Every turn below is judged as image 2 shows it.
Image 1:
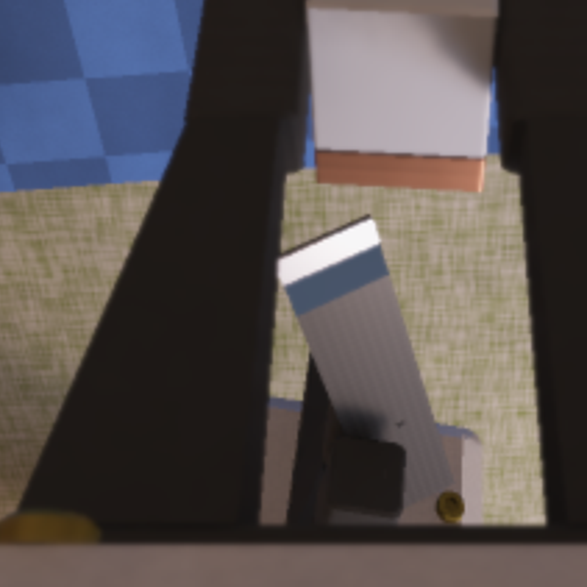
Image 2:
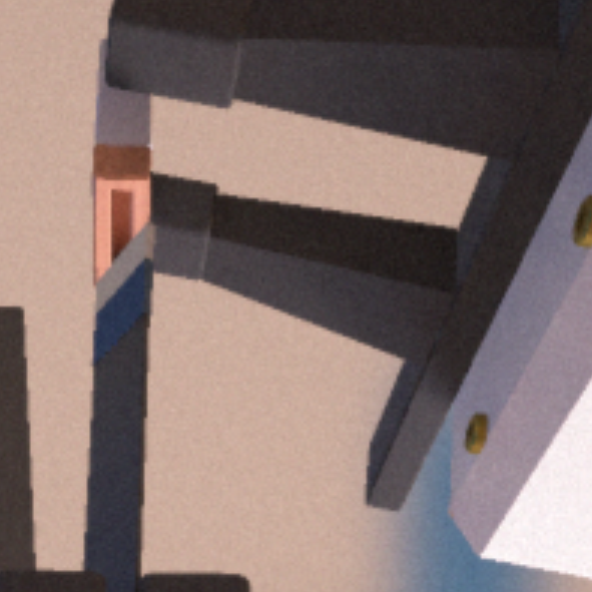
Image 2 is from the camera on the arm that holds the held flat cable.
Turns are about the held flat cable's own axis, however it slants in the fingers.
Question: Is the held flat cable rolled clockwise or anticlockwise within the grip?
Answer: Clockwise
